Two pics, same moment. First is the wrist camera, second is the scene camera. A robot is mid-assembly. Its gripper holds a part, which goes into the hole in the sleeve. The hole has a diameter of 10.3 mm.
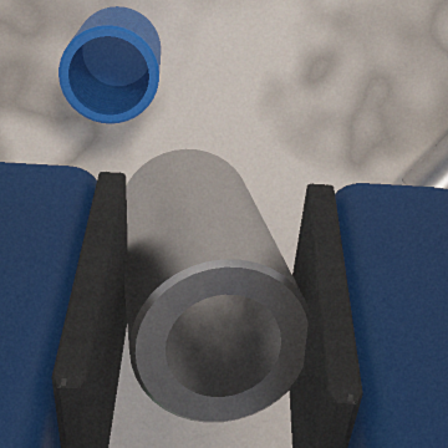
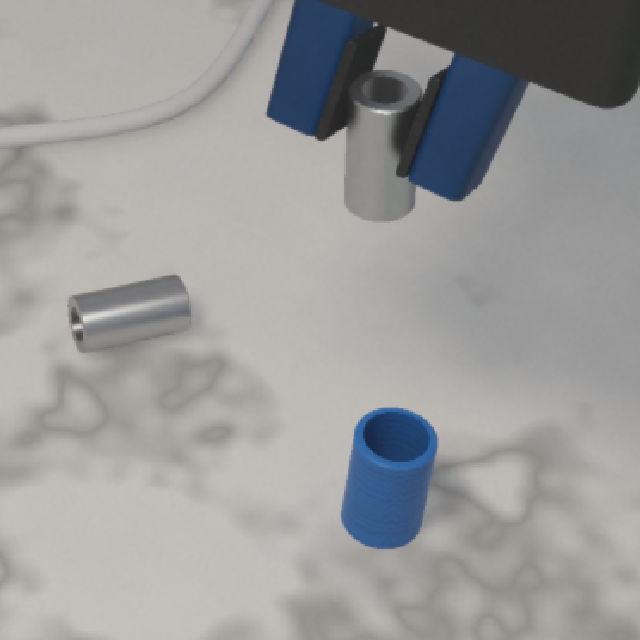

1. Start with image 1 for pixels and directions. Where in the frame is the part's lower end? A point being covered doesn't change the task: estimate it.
(185, 211)
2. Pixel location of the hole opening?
(108, 76)
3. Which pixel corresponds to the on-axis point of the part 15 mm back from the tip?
(213, 310)
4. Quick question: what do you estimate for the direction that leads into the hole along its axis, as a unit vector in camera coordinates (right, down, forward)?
[-0.06, -0.30, 0.95]
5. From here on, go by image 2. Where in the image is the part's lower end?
(379, 200)
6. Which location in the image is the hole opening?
(396, 436)
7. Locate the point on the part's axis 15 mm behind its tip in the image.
(383, 113)
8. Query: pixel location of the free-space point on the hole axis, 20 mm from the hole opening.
(413, 344)
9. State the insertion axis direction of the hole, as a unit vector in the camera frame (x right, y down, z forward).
[-0.08, 0.74, 0.66]
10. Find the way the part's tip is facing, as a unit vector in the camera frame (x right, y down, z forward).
[0.00, 0.78, 0.63]
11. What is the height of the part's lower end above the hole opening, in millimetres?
43.2 mm
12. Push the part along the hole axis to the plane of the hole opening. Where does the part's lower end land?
(345, 410)
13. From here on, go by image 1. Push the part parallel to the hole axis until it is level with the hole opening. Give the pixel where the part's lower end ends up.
(179, 84)
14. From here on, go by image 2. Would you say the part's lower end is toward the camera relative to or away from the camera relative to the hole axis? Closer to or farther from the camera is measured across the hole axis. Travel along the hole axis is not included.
away
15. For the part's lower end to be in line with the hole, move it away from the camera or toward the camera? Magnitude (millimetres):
toward, 3.5 mm
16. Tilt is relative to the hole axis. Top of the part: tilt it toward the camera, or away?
Toward
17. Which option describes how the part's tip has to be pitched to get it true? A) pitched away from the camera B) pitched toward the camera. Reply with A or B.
A
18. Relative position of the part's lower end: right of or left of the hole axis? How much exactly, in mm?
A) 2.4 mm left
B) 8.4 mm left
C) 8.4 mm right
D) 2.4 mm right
B
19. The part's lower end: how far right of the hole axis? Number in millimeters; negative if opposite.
-8.4
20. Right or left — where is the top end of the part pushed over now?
It is pushed over to the left.
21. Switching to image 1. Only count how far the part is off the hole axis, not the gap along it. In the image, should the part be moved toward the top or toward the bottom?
Top
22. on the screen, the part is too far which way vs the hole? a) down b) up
a
